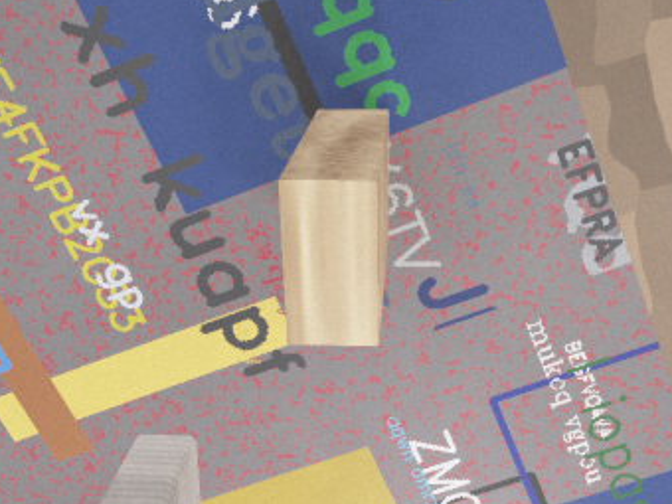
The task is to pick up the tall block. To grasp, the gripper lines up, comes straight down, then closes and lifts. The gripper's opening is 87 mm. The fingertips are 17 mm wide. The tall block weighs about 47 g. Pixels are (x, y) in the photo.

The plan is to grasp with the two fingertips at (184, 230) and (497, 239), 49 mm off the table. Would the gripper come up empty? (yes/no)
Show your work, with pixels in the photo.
Way in: clear.
The fingers overlap it by 29 mm from their tips.
Width at the pads: 22 mm
Once gripped, the pads press on it head-on.
Weight: about 47 g
Center of mass: (344, 211), 3 mm horizontally from the middle of where it's gripped
The pads can hold that.
Answer: no
